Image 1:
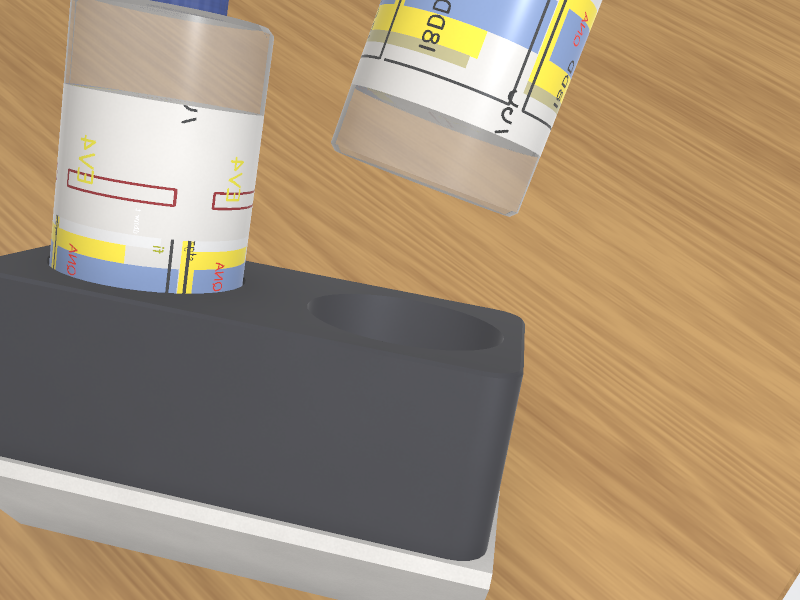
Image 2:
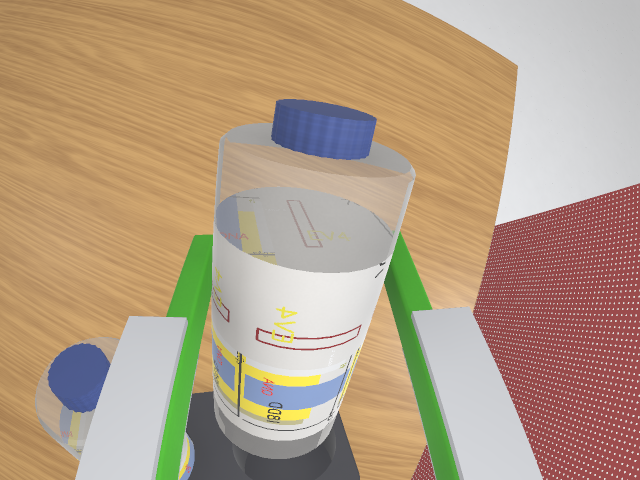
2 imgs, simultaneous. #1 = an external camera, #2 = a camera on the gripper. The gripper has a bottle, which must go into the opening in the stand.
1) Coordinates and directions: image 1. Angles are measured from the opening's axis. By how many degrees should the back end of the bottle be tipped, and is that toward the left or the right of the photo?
11°, toward the left.
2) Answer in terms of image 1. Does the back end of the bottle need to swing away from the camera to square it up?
No
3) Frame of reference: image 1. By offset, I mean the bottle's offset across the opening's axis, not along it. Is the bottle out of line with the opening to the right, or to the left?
left
